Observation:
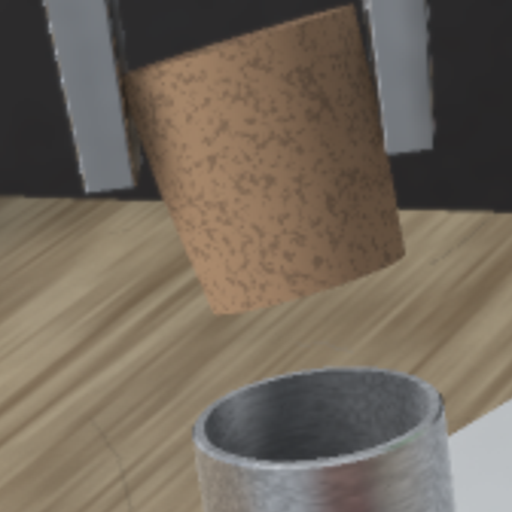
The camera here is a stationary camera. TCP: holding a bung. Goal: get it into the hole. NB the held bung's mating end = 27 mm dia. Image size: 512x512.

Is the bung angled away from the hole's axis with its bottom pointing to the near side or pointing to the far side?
near side
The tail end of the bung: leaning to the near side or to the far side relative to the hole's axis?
far side
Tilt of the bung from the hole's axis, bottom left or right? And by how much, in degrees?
9 degrees right
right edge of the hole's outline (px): [430, 399]
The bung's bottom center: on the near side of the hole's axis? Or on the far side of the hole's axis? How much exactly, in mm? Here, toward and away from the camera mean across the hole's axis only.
1 mm to the near side
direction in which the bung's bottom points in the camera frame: [0.29, 0.93, 0.21]
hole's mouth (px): [317, 414]
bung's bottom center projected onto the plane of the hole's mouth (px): [326, 416]
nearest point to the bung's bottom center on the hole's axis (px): [299, 281]
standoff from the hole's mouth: 17 mm
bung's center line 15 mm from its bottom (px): [272, 160]
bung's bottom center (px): [309, 283]
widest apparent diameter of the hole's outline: 229 px
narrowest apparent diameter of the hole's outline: 87 px
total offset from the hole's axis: 2 mm
